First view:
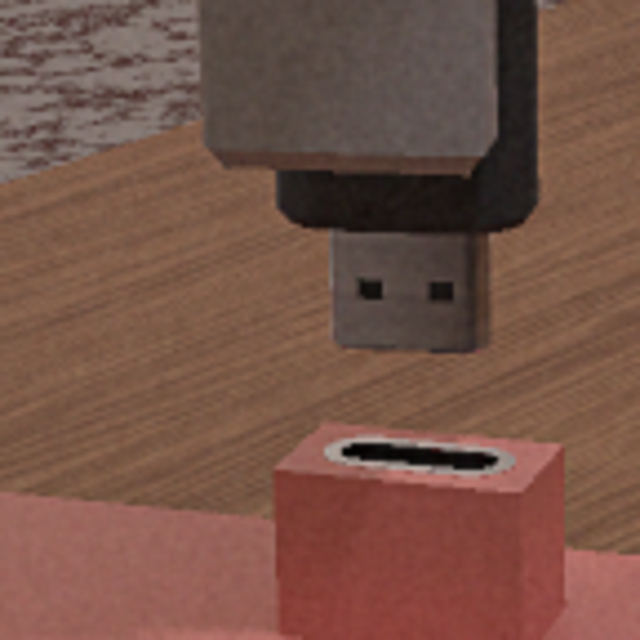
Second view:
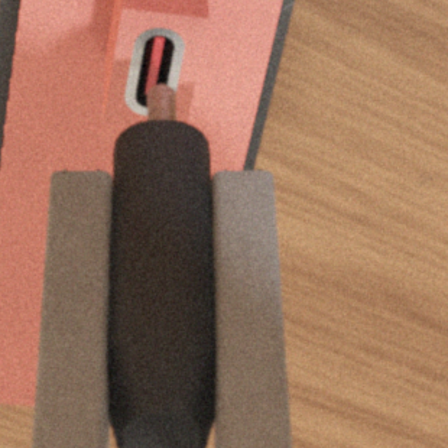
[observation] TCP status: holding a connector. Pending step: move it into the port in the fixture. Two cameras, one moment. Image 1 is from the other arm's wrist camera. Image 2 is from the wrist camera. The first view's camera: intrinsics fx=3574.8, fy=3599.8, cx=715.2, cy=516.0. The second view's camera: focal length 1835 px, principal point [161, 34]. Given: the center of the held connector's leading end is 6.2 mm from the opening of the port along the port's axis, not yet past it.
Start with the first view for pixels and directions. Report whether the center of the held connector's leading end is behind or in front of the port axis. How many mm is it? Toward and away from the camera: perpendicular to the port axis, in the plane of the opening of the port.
0.6 mm in front
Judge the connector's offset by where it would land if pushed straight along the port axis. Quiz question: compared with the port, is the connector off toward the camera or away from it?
Toward it
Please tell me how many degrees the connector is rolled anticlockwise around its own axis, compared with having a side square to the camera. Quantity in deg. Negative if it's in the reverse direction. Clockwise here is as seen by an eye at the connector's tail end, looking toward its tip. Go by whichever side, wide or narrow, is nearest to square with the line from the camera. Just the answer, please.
-11
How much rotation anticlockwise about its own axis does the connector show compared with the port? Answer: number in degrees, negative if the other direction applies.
8
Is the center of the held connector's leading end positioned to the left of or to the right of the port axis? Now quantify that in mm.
0.2 mm left
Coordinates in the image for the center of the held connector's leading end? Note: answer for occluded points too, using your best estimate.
[411, 345]
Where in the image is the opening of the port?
[419, 456]
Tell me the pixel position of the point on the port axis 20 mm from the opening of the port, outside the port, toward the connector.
[409, 78]
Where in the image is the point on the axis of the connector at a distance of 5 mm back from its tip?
[409, 251]
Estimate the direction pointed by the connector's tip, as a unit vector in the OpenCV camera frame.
[0.00, 0.94, 0.35]
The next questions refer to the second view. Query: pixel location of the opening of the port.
[154, 72]
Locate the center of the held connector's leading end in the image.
[161, 119]
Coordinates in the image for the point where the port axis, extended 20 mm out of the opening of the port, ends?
[153, 230]
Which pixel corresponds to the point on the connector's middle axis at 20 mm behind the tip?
[161, 288]
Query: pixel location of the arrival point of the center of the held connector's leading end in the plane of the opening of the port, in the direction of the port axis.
[161, 73]
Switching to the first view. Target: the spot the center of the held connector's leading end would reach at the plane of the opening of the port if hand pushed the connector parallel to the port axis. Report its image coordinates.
[414, 461]
